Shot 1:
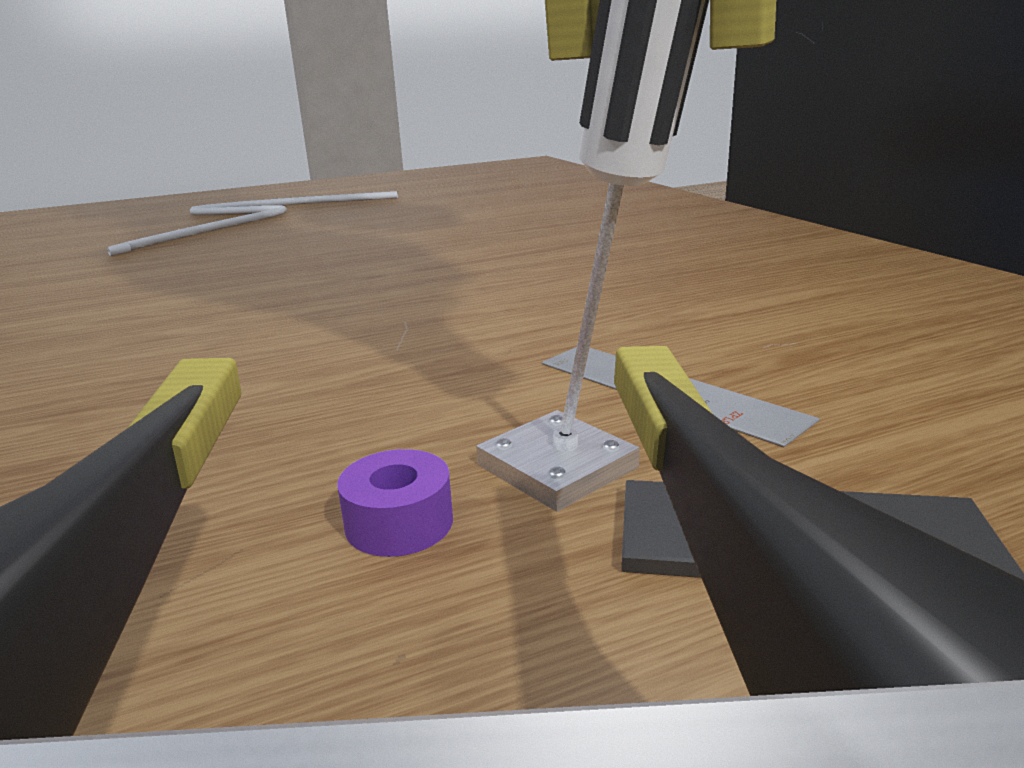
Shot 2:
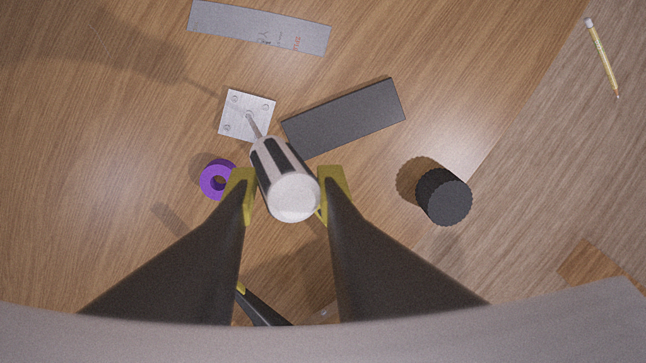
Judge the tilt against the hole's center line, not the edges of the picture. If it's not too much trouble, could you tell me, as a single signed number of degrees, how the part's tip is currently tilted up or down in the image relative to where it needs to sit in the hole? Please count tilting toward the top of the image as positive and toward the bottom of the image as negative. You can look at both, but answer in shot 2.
+4°
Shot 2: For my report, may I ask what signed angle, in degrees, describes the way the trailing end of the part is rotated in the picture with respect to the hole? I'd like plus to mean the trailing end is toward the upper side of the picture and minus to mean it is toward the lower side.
-4°
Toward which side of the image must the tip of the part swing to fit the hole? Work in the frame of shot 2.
Right
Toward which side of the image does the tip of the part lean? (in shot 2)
Left
